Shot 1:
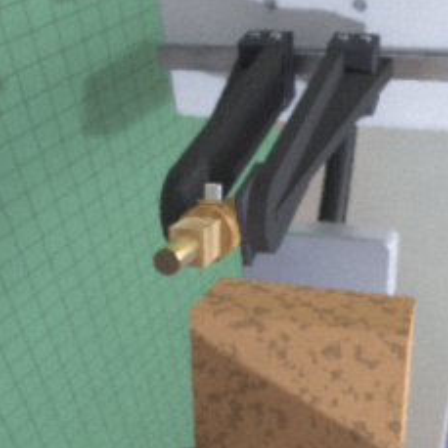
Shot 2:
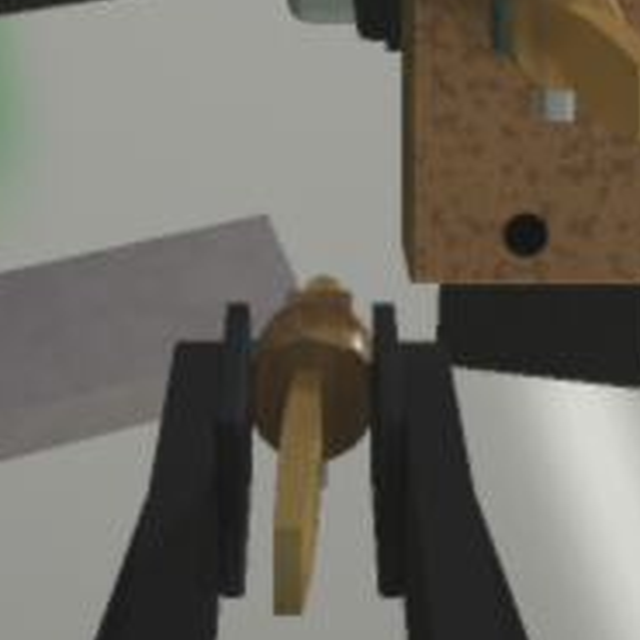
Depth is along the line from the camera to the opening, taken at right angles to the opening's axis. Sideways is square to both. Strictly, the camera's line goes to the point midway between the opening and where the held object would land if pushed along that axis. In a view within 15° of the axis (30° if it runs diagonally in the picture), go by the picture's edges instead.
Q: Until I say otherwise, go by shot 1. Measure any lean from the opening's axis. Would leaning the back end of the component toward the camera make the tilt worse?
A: No
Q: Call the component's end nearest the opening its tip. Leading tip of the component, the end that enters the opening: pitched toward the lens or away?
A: Toward the lens
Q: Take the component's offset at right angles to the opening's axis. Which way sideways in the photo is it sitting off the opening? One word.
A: left
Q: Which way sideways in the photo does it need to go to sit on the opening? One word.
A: right
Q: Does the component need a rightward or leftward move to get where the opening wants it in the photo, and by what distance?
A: Rightward, 25.7 mm
